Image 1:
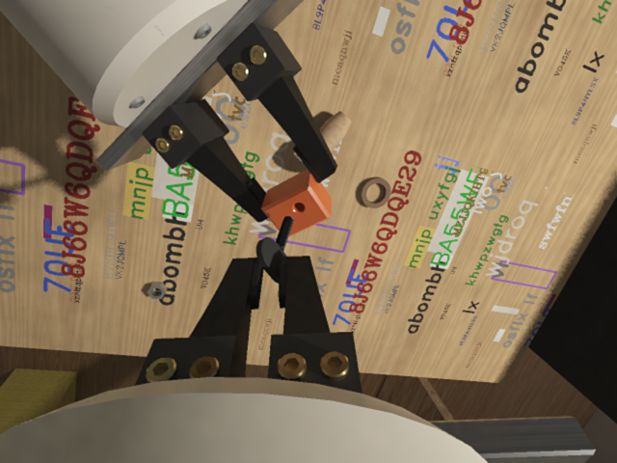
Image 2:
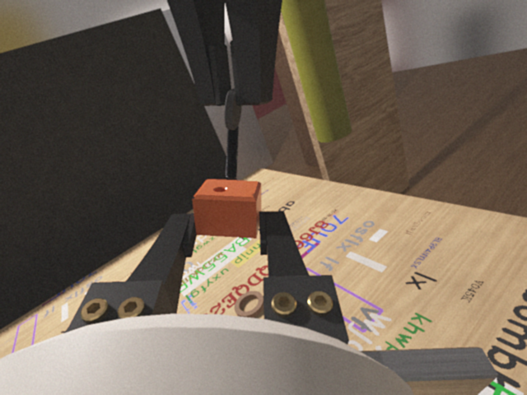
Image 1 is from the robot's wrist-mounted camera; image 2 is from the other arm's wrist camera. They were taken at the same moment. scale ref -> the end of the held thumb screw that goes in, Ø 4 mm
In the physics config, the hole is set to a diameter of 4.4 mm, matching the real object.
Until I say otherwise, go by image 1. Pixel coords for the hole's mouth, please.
[298, 208]
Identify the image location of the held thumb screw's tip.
[288, 219]
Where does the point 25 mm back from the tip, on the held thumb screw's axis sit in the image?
[273, 263]
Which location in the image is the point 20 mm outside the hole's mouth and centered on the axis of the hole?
[293, 239]
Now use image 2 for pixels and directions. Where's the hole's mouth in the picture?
[220, 189]
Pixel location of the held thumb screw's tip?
[231, 176]
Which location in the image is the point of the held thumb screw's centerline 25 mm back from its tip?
[233, 103]
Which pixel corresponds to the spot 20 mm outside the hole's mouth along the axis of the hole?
[217, 134]
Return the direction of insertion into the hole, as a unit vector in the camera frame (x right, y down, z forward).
[-0.01, 0.91, 0.42]
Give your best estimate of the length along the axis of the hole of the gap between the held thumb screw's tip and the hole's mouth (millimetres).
5 mm
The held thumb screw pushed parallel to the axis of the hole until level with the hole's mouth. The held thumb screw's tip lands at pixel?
[231, 189]
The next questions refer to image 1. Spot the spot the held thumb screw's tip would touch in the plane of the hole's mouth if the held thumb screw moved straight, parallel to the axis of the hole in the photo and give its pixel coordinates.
[290, 212]
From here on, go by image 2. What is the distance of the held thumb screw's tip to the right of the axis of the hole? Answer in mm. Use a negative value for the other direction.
4
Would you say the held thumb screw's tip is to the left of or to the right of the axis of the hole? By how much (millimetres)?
Right, 4 mm
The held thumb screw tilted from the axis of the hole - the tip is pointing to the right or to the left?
Left
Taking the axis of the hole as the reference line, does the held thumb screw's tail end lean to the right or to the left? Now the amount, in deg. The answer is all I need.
Right, 4 deg
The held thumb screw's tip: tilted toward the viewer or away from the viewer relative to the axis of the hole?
Away
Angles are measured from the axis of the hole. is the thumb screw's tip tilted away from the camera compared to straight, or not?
yes
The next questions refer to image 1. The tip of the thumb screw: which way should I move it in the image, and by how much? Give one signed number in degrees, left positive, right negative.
5°
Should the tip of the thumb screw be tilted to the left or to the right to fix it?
The tip should be tilted to the left.
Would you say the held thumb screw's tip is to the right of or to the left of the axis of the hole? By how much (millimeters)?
Left, 3 mm
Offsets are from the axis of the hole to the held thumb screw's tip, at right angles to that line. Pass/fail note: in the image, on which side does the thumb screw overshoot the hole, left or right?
Left
